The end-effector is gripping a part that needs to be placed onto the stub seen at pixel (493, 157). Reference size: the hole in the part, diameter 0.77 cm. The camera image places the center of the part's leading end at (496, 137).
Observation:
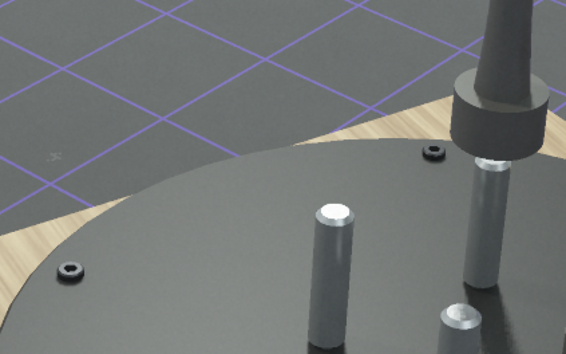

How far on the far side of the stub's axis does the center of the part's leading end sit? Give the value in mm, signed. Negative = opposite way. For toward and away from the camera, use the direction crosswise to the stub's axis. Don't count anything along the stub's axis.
-28.8
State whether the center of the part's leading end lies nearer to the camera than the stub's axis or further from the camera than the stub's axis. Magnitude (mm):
28.8 mm nearer
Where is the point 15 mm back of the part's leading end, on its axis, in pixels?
(504, 64)
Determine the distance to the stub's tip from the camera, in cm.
41.7 cm
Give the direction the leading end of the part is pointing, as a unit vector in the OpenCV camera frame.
[-0.11, 0.88, 0.46]
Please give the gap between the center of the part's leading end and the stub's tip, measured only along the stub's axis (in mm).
21.3
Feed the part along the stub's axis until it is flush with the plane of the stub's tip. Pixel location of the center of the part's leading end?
(485, 236)
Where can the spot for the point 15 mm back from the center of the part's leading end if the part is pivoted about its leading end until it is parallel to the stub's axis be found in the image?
(504, 64)
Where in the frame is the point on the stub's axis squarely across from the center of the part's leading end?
(504, 62)
